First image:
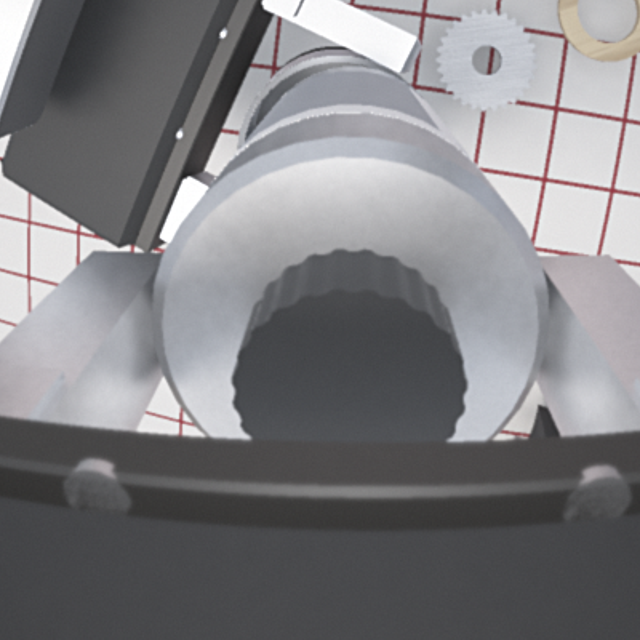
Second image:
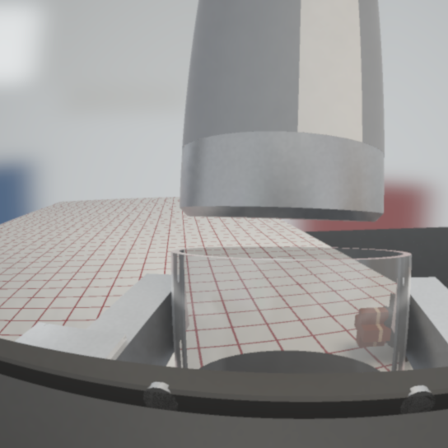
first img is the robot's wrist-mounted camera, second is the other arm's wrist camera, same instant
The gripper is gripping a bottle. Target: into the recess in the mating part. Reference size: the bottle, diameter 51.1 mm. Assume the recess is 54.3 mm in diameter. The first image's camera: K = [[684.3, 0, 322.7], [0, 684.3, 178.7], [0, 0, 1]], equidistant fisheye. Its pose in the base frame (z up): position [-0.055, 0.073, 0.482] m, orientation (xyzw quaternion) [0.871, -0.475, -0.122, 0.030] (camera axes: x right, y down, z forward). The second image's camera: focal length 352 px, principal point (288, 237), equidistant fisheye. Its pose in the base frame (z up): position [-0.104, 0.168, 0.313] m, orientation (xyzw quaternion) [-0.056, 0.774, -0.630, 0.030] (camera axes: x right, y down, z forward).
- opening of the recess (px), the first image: (338, 157)
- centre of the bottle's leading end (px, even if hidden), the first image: (352, 159)
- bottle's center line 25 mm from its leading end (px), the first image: (351, 182)
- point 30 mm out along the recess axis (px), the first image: (340, 183)
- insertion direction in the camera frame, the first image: [0.00, -0.24, 0.97]
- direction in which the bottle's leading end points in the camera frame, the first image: [0.04, -0.24, 0.97]
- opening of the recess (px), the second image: (291, 251)
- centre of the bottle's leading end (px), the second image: (281, 218)
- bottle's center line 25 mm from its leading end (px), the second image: (284, 122)
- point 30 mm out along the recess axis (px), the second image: (292, 131)
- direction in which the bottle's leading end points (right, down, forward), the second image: [-0.03, 1.00, 0.05]
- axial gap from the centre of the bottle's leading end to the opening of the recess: 8.1 mm
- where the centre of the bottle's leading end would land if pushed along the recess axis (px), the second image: (280, 250)
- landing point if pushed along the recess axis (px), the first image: (350, 153)

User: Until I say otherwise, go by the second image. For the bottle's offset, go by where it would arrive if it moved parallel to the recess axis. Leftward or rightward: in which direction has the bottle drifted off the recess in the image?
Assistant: Leftward

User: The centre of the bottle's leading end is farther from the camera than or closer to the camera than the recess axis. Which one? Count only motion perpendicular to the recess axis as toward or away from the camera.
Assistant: farther

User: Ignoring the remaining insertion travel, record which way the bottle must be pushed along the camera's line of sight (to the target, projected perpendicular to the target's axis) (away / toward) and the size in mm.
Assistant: Toward, 2.7 mm

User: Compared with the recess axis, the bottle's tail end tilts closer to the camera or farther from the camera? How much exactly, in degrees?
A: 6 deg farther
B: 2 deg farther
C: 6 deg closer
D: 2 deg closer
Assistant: D

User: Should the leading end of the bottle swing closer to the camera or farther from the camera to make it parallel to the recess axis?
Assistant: closer

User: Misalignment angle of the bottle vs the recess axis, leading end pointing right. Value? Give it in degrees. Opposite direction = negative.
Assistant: -1

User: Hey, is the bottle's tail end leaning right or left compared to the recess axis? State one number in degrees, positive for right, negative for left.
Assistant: 1
